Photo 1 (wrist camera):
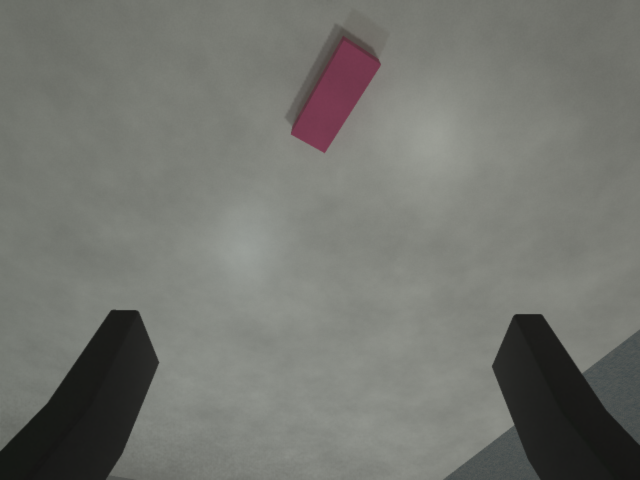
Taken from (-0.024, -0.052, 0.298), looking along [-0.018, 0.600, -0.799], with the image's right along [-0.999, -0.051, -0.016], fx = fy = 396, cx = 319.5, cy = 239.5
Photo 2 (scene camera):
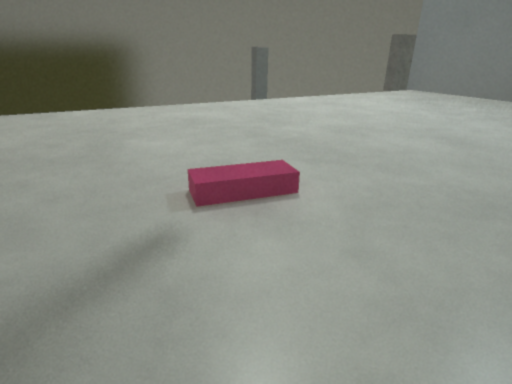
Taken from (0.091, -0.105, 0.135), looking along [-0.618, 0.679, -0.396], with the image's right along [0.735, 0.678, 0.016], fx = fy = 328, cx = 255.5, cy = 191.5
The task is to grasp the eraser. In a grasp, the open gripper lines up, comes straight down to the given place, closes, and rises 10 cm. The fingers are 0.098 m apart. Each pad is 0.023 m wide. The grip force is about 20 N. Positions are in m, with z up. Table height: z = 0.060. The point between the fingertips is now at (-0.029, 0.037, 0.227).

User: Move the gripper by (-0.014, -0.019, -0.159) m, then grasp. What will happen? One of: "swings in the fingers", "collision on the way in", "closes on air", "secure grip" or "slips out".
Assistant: secure grip

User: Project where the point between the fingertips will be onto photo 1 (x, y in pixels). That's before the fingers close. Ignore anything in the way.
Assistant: (352, 96)

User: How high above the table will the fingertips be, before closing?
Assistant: 0.008 m

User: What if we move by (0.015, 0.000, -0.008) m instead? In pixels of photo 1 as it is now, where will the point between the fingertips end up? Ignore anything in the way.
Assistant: (275, 317)

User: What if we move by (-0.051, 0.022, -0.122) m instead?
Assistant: (415, 194)

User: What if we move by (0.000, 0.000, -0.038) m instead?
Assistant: (325, 255)

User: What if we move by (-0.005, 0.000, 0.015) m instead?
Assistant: (342, 391)

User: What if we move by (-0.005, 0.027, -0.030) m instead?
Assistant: (334, 324)

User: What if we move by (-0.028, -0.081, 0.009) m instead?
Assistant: (555, 26)

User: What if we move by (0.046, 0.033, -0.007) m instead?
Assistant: (184, 380)
